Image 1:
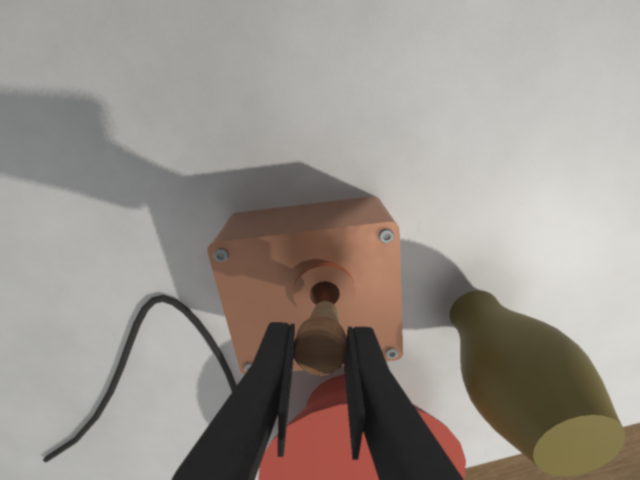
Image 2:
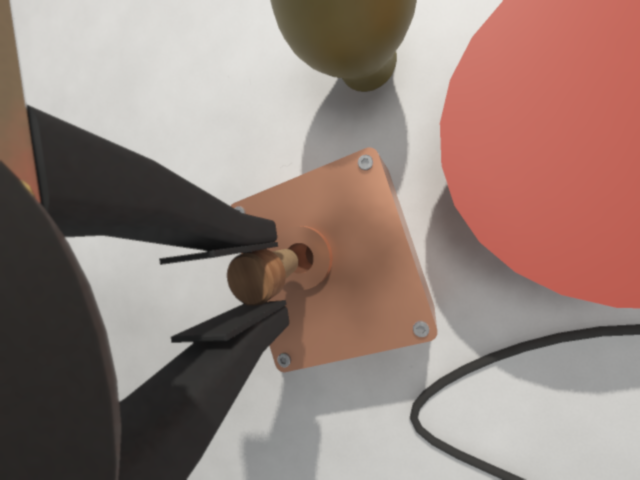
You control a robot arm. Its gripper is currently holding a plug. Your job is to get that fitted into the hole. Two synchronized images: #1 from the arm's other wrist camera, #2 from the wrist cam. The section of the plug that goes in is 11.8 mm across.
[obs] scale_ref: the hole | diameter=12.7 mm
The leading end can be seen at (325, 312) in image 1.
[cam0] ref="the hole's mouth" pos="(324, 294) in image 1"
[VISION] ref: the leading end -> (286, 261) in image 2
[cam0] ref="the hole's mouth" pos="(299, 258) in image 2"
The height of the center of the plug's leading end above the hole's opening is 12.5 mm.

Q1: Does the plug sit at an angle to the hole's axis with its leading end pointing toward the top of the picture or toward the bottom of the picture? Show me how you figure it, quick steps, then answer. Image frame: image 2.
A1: Leading end at (286, 261)
20 mm back along its center line: (258, 275)
If it were straight, that would be at (261, 267)
The difference has a component of 6.9 px toward the bottom of the picture
At about 3.19 px/mm, that's 6.9 / 3.19 = 2.2 mm
Its back end leans asin(2.2 / 20) = 6° that way, so its leading end points toward the top of the picture
Answer: up
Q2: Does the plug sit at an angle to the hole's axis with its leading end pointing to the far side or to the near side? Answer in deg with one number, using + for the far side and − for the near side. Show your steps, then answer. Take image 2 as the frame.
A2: If it were straight, the plug would be seen about 24° from end-on
It's seen about 30° from end-on
Its back end leans 30 - 24 = 6° to the far side, so its leading end points to the near side
Answer: -6
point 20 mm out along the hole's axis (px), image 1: (326, 324)
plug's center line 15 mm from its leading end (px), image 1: (322, 334)
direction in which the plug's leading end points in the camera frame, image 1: [0.10, -0.30, 0.95]
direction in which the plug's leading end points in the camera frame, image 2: [0.36, -0.17, 0.92]
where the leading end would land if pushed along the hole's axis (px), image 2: (299, 258)
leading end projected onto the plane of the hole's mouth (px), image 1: (324, 294)
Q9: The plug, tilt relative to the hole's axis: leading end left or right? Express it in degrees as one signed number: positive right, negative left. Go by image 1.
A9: +6
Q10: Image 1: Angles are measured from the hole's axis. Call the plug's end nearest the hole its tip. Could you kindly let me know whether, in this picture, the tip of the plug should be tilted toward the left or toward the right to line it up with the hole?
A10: The tip should be tilted toward the left.
